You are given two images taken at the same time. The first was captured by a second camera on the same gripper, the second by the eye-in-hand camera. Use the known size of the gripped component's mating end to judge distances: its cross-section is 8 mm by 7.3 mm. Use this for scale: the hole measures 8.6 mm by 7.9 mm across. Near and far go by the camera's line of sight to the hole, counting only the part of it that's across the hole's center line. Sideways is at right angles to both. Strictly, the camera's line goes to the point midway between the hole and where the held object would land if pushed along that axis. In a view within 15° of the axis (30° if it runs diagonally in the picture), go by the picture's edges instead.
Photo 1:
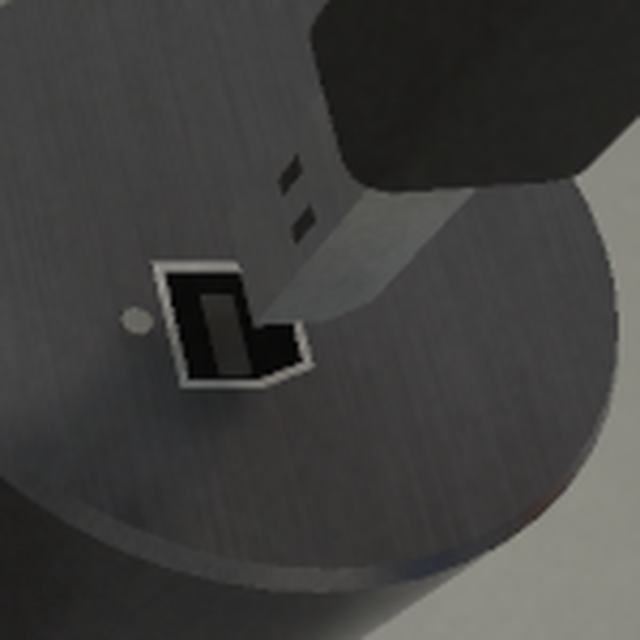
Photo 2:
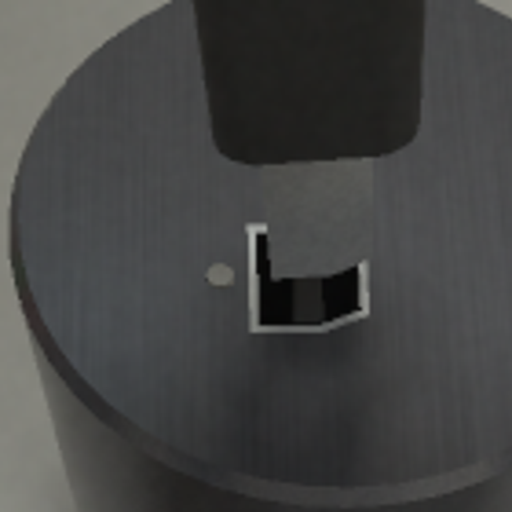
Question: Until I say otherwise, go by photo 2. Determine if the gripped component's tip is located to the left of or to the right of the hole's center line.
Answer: Right
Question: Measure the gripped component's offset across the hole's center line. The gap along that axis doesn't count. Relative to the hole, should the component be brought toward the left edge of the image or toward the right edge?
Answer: It should be brought toward the left edge.
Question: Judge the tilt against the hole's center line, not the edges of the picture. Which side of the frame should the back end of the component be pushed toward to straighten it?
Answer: Right
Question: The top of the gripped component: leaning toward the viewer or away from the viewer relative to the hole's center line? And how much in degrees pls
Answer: 1° toward
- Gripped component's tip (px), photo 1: (297, 270)
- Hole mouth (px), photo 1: (234, 324)
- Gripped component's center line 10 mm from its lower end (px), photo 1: (414, 131)
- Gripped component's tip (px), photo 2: (320, 232)
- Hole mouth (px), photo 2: (308, 278)
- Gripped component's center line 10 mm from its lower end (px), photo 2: (315, 112)
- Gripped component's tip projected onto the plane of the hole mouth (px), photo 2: (317, 280)
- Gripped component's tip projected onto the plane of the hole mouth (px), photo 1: (245, 327)
